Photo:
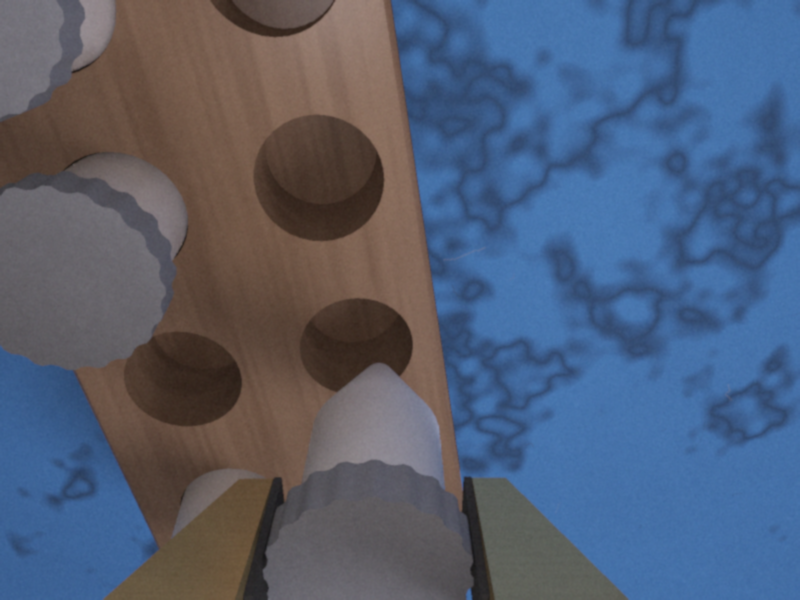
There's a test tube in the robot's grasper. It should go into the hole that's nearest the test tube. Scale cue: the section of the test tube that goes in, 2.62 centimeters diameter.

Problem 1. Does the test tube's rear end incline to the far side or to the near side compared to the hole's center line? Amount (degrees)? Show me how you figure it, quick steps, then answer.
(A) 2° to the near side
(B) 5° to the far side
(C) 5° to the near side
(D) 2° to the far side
Tip at (379, 374)
50 mm back along its center line: (370, 538)
If it were straight, that would be at (399, 543)
The difference has a component of 7.0 px to the near side
At about 4.29 px/mm, that's 7.0 / 4.29 = 1.6 mm
Its rear end leans asin(1.6 / 50) = 2° that way, so its tip points to the far side
=> A
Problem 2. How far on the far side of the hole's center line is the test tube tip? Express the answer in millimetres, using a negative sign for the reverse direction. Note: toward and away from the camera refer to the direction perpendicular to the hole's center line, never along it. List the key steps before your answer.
Tip at (379, 374), hole at (356, 348)
Gap along the axis ≈ 3.3 mm
Pushed straight in, it lands at (378, 367)
Its miss has a component of 20.8 px to the far side
Scale that way ≈ 3.51 px/mm
Offset = 20.8 / 3.51 = 5.9 mm
=> 5.9
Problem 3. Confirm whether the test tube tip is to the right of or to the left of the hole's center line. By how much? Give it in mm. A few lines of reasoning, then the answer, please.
Tip at (379, 374), hole at (356, 348)
Gap along the axis ≈ 3.3 mm
Pushed straight in, it lands at (378, 367)
Its miss has a component of 19.3 px right
Scale that way ≈ 4.15 px/mm
Offset = 19.3 / 4.15 = 4.7 mm
=> 4.7 mm right
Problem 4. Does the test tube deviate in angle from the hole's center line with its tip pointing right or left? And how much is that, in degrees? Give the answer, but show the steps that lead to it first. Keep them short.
Tip at (379, 374)
50 mm back along its center line: (370, 538)
If it were straight, that would be at (399, 543)
The difference has a component of 28.4 px left
At about 6.03 px/mm, that's 28.4 / 6.03 = 4.7 mm
Its rear end leans asin(4.7 / 50) = 5° that way, so its tip points right
=> 5° right
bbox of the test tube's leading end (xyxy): [365, 363, 392, 386]
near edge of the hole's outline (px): (351, 298)
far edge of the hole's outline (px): (361, 394)
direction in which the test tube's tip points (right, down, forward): [-0.01, -0.42, 0.91]
